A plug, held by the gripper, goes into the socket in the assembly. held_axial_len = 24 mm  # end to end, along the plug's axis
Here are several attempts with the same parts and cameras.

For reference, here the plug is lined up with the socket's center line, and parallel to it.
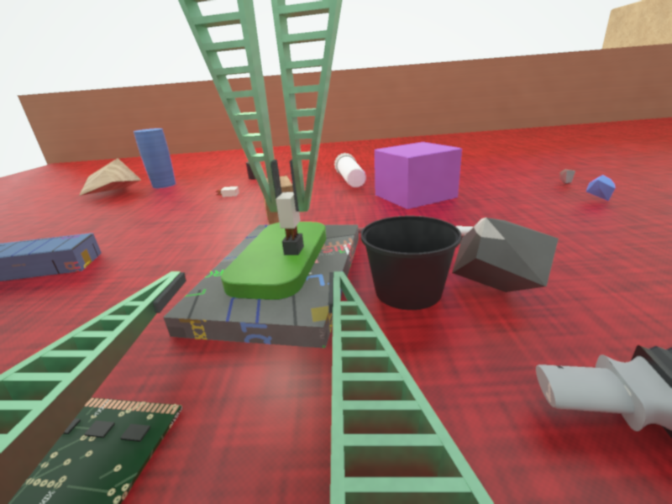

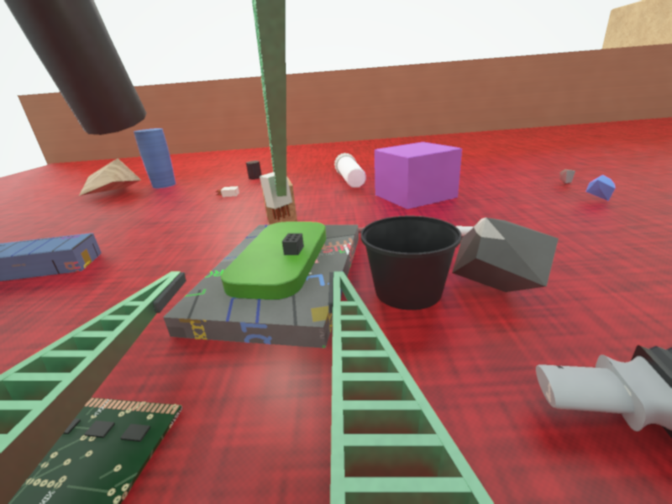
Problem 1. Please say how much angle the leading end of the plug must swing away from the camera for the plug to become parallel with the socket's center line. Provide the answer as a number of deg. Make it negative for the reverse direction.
+2
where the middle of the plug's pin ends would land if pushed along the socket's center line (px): (285, 237)
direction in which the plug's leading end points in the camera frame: [0.14, 0.90, 0.42]

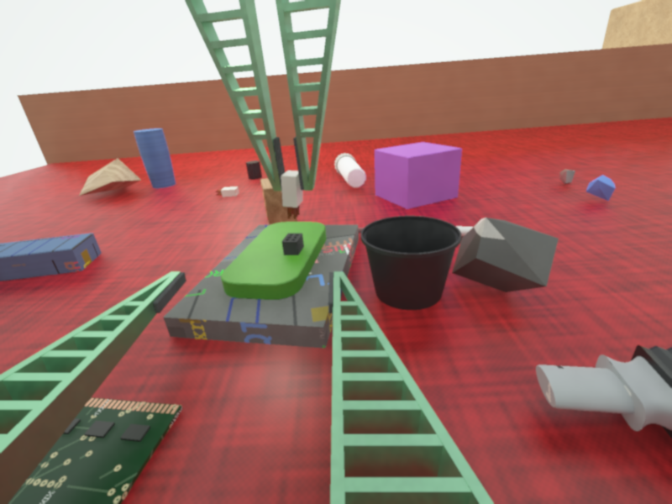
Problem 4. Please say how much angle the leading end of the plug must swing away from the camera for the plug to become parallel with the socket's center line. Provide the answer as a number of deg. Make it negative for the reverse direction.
-2
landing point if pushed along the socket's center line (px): (296, 234)
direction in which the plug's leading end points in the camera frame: [-0.01, 0.89, 0.45]
